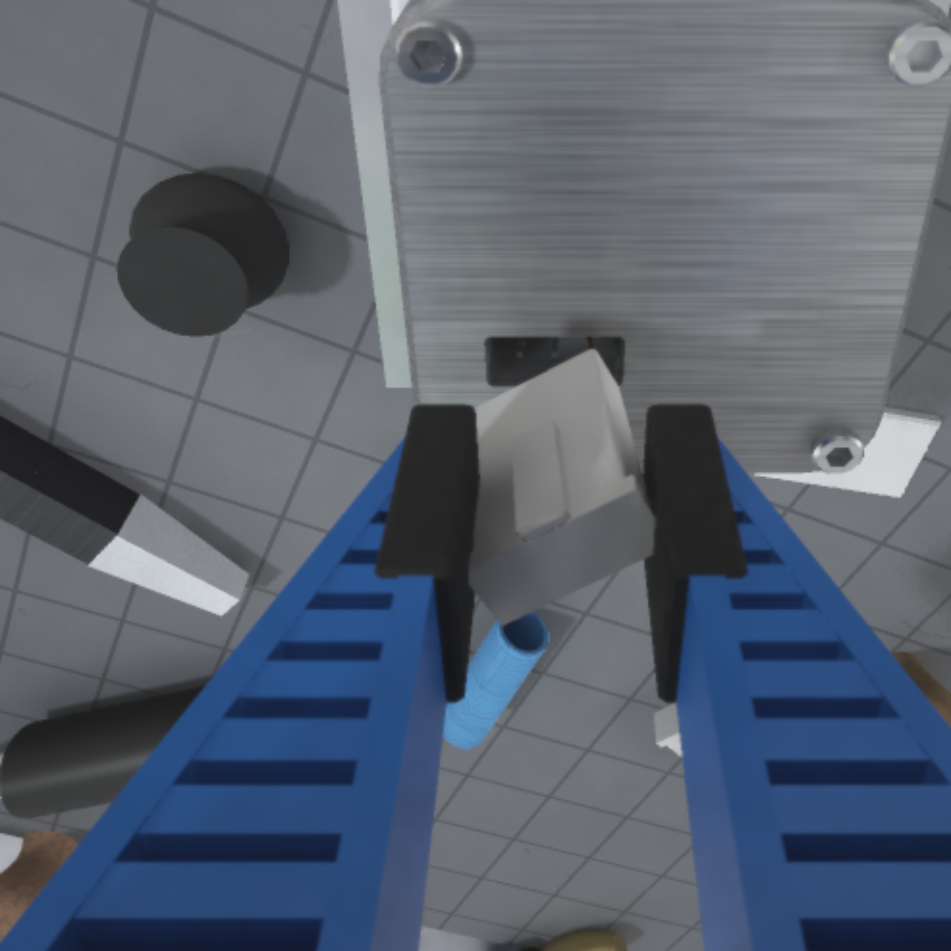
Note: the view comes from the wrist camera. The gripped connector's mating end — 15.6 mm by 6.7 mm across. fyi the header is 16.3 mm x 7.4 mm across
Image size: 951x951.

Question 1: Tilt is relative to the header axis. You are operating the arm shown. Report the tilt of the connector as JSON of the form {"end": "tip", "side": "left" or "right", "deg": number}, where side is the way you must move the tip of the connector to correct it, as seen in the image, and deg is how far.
{"end": "tip", "side": "right", "deg": 4.7}
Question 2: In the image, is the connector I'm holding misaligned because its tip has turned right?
No
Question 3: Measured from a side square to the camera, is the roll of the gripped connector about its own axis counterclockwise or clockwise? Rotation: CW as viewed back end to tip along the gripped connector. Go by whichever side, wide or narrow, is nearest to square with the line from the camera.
Counterclockwise
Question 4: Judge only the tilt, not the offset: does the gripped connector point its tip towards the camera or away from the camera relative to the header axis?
Away
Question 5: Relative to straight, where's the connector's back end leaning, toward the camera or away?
It's leaning toward the camera.
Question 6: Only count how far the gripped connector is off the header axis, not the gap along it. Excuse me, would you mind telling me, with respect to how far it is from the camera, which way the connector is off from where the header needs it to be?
Too far from the camera
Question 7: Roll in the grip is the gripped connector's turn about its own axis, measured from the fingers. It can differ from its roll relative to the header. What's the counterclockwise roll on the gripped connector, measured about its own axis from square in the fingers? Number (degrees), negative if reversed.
28.2
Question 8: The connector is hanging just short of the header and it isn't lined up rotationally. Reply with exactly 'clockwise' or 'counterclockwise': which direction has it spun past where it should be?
counterclockwise
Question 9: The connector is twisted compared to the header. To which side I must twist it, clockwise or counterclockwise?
Clockwise
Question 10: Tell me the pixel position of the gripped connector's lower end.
(546, 398)
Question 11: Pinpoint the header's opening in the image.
(554, 362)
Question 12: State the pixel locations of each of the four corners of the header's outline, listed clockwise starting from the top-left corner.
(484, 336), (625, 336), (623, 386), (486, 386)
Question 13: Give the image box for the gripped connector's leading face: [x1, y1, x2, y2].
[472, 345, 620, 449]
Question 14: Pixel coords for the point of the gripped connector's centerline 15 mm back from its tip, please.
(557, 482)
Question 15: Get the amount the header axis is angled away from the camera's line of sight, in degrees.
36.6
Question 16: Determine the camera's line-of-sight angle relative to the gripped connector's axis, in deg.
33.0
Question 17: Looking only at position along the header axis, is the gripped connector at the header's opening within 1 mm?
No
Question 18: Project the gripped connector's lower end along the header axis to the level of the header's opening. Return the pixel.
(547, 372)
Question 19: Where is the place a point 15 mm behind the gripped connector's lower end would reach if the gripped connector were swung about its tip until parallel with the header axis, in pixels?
(544, 495)
